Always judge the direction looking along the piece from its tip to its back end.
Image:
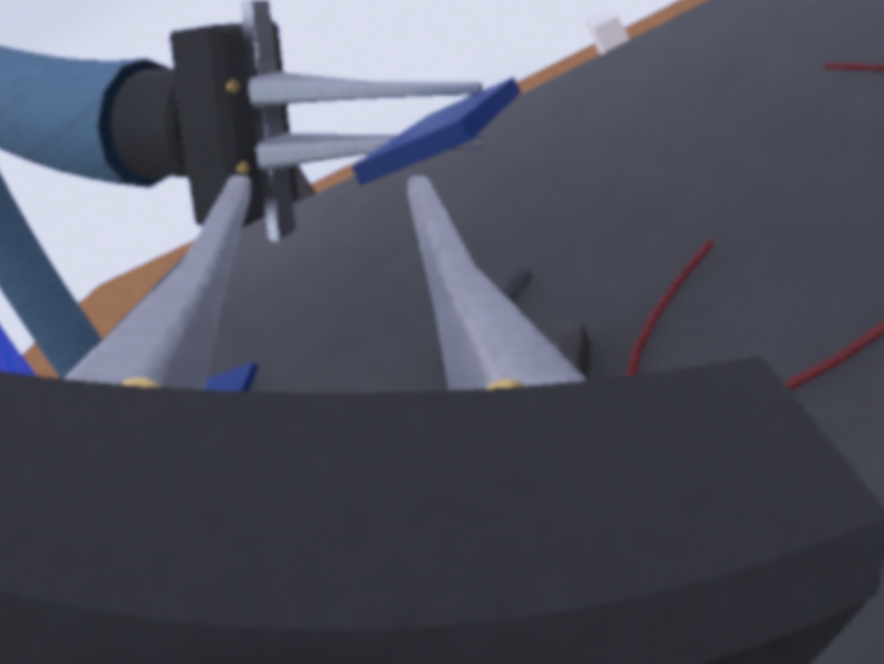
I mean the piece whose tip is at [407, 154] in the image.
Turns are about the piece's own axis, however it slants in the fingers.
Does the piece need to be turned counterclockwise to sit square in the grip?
no
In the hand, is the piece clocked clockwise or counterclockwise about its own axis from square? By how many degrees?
21° counterclockwise
